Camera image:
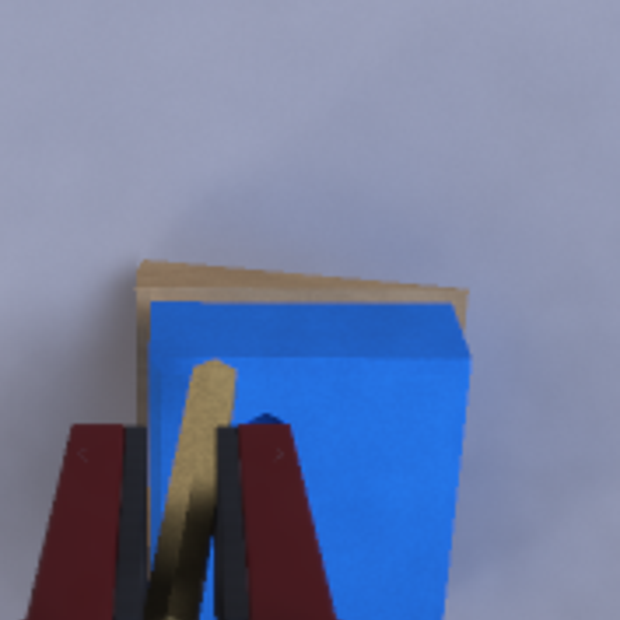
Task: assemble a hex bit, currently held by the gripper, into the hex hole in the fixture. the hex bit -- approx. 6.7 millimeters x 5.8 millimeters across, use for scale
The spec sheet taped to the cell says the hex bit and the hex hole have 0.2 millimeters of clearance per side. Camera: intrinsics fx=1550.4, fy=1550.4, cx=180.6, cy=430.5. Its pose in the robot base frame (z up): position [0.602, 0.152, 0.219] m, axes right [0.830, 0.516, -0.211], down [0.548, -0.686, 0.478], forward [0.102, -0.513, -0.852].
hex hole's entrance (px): (265, 434)
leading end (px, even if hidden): (215, 377)
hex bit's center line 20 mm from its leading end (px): (197, 475)
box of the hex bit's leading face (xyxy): [196, 360, 234, 393]
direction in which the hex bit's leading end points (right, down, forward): [0.13, -0.62, 0.77]
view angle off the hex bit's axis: 37.3°
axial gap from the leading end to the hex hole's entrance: 13.5 mm
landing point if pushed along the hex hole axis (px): (213, 332)
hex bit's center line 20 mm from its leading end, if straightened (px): (218, 453)
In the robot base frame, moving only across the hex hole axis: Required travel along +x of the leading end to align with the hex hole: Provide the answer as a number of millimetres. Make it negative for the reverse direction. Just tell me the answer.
+14.9
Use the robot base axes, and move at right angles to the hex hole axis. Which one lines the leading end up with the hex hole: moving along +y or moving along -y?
-y
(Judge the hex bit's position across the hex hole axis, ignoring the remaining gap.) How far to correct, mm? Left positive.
-6.3 mm
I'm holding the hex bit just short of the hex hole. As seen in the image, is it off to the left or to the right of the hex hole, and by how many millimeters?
To the left, 6.3 mm
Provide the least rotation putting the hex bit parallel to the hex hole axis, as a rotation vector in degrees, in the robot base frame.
[-12, 1, 2]
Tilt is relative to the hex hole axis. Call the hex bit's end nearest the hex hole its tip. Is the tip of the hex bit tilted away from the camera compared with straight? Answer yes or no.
no
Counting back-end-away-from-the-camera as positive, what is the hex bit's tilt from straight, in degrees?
8.9 degrees
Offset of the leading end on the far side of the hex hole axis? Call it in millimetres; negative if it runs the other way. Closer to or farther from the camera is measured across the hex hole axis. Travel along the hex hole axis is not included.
-16.8
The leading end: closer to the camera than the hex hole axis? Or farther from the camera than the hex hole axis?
closer
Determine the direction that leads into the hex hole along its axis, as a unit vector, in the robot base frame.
[-0.18, -0.11, -0.98]
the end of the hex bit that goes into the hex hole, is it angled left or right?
right
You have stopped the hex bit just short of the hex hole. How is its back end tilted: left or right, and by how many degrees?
Left, 8.0°
